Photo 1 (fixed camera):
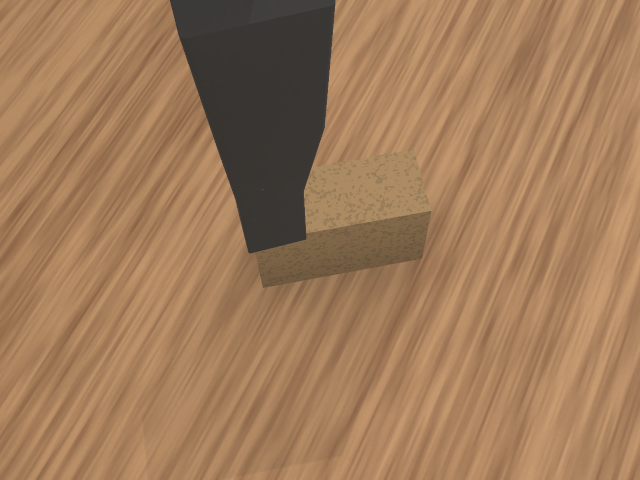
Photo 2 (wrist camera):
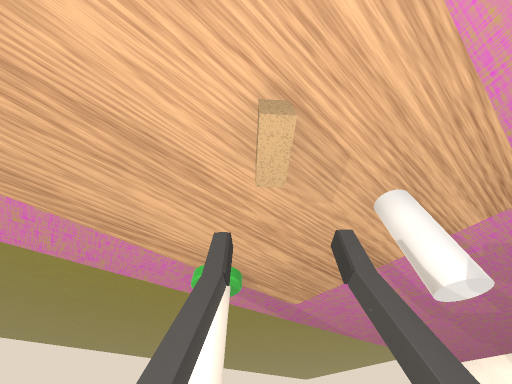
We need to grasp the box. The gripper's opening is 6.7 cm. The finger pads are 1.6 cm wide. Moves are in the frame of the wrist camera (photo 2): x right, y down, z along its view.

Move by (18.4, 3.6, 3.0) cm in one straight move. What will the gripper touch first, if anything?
The cylinder

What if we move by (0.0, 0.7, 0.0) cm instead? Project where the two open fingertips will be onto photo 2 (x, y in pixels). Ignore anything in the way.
(232, 251) and (332, 249)

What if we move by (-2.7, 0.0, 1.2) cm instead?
(197, 236) and (289, 234)
